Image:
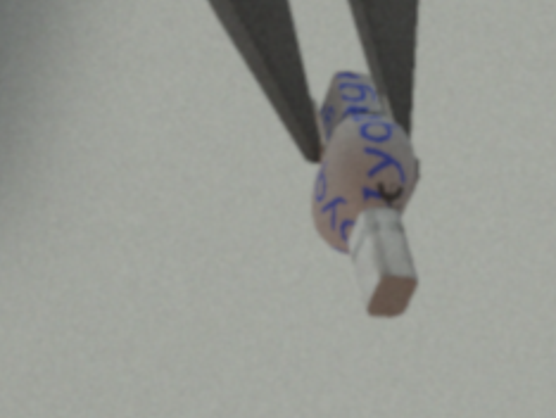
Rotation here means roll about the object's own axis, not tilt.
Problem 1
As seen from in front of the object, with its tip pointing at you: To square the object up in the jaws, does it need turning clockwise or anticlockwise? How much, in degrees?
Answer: Anticlockwise, 10 degrees
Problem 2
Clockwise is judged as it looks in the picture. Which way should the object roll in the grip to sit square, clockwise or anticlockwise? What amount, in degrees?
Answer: Anticlockwise, 10 degrees
